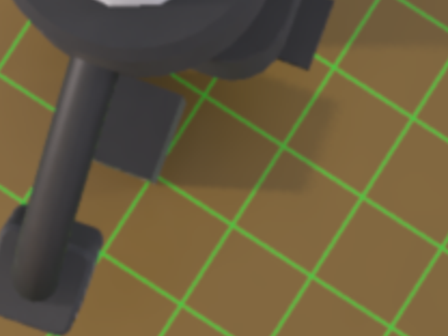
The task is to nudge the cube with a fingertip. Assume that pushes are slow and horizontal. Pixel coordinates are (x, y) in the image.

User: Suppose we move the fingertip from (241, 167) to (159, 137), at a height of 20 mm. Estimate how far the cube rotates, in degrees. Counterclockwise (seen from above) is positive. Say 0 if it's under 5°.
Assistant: 0

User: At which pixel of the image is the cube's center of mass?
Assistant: (127, 125)

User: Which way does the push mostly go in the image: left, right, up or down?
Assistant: left
